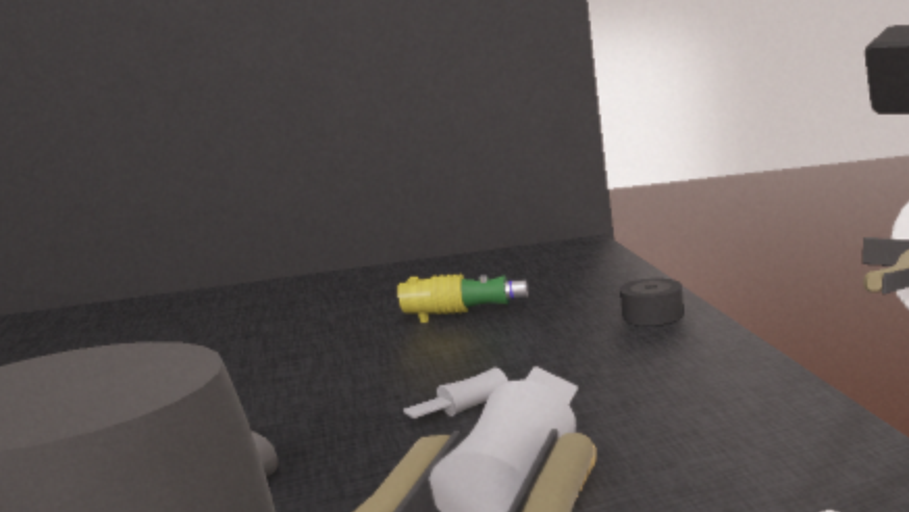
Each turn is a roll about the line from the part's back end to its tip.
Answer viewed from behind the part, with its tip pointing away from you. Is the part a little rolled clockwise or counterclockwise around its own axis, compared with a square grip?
Clockwise

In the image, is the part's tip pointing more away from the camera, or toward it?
Away
